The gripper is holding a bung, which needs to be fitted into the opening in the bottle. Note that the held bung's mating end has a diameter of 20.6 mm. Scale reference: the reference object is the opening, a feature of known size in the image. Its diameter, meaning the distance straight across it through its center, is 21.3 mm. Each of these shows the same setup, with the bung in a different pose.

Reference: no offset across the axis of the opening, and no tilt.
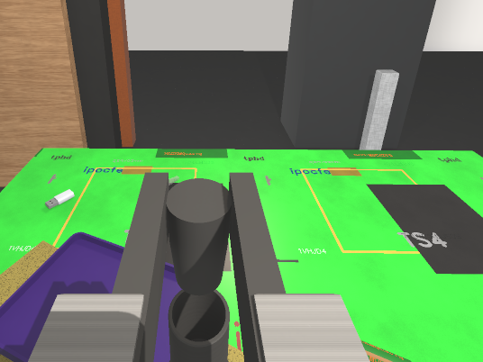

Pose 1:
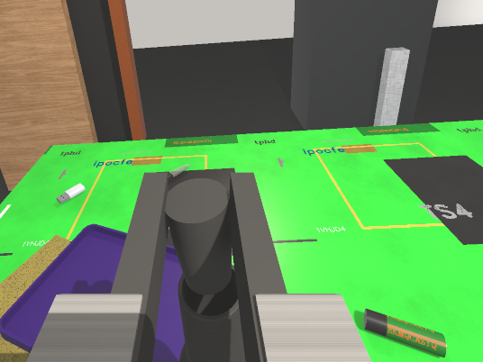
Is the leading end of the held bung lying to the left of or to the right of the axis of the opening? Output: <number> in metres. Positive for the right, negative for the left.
-0.001

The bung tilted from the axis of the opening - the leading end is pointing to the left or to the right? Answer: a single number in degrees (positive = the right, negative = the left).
3

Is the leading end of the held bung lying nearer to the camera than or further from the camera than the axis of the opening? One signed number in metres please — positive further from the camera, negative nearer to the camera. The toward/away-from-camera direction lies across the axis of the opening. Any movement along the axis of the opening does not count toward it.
0.003
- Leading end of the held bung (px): (208, 272)
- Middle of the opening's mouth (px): (210, 285)

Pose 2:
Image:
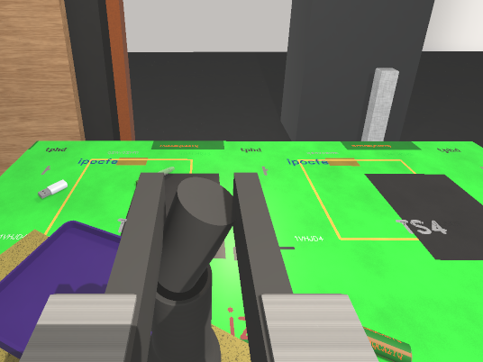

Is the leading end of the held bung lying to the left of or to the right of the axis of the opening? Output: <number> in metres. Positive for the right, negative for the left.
-0.002

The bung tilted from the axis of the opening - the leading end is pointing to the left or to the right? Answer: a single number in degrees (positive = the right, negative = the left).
-21

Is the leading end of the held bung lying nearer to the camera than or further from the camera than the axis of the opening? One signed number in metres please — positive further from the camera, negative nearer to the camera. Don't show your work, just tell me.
-0.001
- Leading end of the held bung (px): (175, 269)
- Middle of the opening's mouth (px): (179, 273)

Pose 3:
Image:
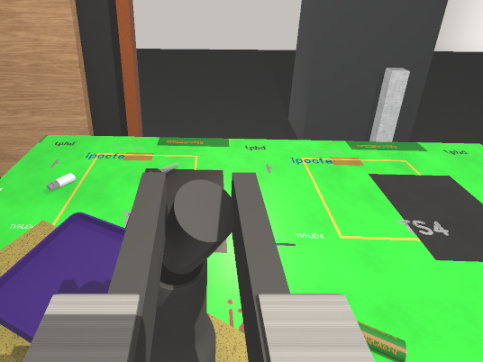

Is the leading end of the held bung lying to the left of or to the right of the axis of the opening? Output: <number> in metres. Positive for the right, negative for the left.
0.001

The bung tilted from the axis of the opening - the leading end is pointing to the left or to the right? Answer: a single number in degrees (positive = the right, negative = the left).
-15

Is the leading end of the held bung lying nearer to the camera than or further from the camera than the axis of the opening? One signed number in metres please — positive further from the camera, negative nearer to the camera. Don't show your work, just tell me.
0.001
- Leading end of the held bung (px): (180, 250)
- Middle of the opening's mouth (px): (176, 260)

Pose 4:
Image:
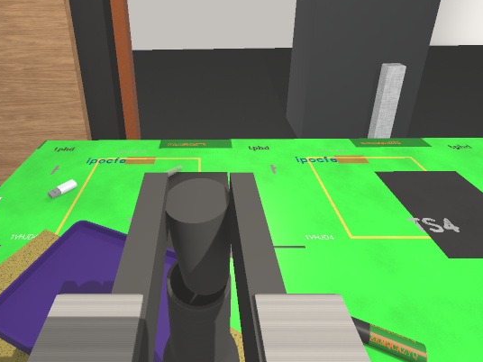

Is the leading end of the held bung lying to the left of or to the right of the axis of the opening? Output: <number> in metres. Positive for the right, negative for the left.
0.003

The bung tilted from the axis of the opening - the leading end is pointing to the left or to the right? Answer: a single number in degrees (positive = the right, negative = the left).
4

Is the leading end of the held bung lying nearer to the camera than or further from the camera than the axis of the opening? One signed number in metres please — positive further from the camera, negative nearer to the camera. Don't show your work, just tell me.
0.000
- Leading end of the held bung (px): (206, 272)
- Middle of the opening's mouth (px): (198, 277)

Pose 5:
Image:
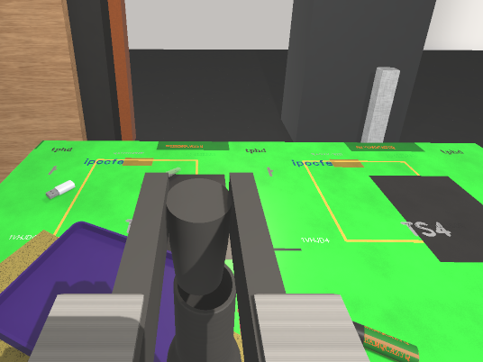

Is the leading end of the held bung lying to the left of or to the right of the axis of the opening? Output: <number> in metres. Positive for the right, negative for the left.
-0.002

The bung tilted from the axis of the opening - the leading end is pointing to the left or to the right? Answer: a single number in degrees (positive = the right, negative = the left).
0

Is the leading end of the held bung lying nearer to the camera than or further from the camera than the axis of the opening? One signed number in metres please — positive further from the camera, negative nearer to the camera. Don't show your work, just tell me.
-0.002
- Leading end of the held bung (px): (198, 273)
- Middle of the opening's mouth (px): (204, 282)

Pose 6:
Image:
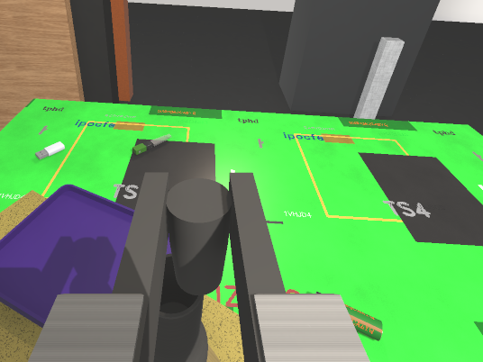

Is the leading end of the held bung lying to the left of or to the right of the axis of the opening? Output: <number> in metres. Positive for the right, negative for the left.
0.010

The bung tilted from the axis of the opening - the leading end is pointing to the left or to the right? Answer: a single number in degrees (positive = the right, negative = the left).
3

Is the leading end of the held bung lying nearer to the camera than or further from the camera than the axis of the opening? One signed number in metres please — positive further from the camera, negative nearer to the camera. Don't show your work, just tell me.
0.001
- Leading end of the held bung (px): (198, 273)
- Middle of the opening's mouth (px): (172, 282)
